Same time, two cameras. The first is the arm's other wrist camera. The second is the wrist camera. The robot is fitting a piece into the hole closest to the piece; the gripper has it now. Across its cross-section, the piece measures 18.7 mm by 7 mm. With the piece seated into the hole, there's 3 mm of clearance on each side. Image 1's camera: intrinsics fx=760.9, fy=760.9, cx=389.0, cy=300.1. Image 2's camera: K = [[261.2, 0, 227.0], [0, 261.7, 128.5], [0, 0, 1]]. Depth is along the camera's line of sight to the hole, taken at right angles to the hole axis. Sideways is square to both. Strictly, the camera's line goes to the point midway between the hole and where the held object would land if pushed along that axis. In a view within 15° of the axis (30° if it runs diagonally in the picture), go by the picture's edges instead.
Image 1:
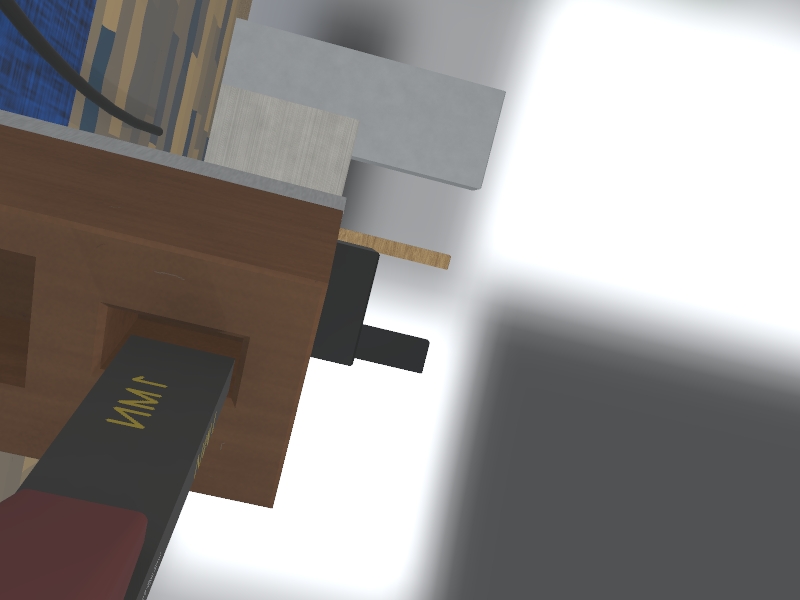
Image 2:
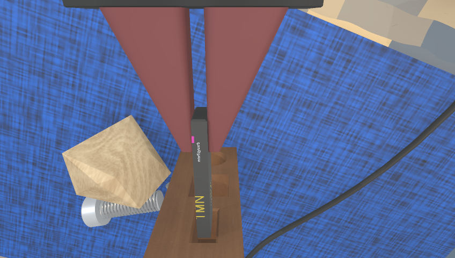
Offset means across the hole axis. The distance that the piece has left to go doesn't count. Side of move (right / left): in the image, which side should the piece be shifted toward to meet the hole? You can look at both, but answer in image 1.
Left
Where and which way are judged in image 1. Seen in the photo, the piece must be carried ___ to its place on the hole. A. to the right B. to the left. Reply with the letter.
B
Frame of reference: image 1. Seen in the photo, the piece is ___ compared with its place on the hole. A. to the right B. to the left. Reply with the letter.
A
